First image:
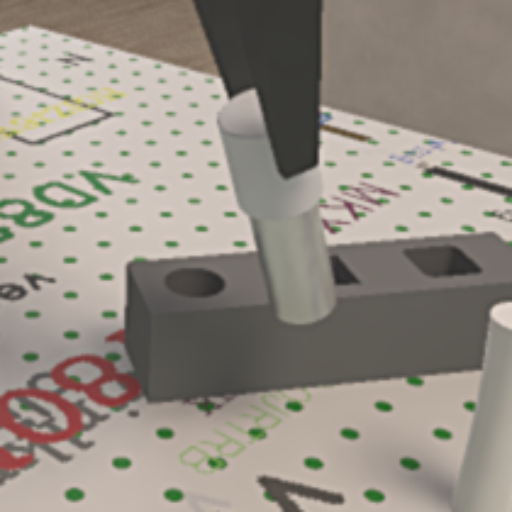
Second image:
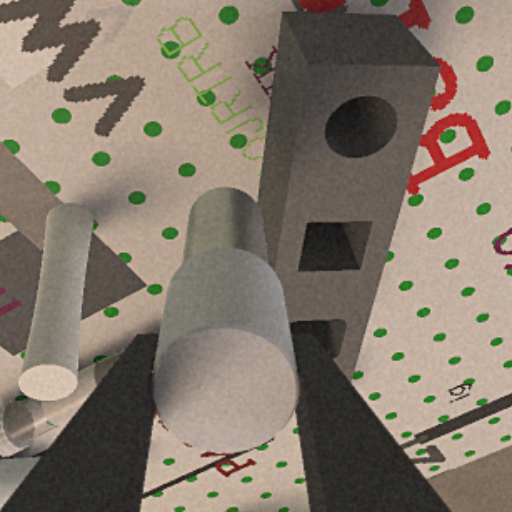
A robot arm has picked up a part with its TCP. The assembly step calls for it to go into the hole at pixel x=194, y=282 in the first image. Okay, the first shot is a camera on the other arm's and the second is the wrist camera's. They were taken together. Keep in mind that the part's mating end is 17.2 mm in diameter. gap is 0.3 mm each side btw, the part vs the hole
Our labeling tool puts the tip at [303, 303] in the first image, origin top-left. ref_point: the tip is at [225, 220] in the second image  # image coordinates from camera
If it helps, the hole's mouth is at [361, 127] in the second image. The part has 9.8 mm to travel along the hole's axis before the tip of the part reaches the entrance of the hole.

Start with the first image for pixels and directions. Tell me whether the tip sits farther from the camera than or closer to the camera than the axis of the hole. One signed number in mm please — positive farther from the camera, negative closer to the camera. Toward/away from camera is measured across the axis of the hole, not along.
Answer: -23.2

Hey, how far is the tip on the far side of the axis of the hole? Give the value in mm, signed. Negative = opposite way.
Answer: -23.2
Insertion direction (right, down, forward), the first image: [0.01, 0.90, 0.43]

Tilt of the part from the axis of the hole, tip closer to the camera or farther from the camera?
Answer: Farther

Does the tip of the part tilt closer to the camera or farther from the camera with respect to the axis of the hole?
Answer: Farther
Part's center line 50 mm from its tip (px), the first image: [270, 150]
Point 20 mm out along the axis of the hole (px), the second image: [389, 179]
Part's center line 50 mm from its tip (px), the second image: [225, 343]

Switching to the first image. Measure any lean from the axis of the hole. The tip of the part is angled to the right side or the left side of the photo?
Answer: It is angled to the right side.

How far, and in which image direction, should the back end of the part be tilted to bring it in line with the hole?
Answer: 14° to the right
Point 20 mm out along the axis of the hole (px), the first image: [198, 220]
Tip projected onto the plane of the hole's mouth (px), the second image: [220, 193]
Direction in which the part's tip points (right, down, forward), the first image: [0.30, 0.77, 0.57]

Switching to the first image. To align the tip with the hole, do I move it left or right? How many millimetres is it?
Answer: Left, 29.9 mm

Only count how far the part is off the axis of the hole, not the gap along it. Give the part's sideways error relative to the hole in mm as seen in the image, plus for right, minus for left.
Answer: +29.9 mm
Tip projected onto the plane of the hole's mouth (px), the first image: [300, 334]
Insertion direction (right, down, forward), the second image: [-0.12, -0.52, 0.84]

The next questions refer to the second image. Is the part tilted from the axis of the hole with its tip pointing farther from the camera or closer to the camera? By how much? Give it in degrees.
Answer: Farther, 20°

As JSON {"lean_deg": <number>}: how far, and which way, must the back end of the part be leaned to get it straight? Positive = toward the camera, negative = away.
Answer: {"lean_deg": -20}
